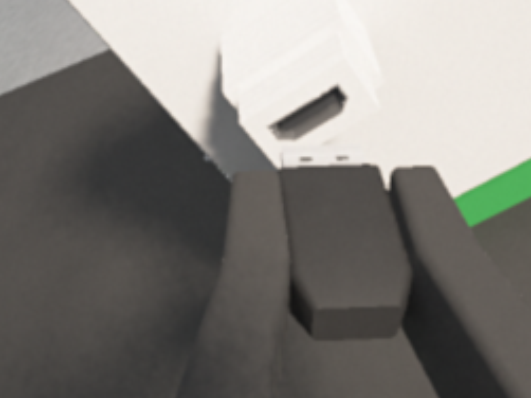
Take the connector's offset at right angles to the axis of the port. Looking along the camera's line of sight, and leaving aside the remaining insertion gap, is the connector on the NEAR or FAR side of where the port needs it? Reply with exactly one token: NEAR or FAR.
FAR
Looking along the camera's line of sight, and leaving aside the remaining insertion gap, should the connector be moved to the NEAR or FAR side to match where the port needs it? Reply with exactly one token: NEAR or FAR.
NEAR
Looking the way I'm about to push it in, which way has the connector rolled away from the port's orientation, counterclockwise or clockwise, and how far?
Clockwise, 34.6°.
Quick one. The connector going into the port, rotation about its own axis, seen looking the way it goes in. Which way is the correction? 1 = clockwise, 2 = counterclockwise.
2
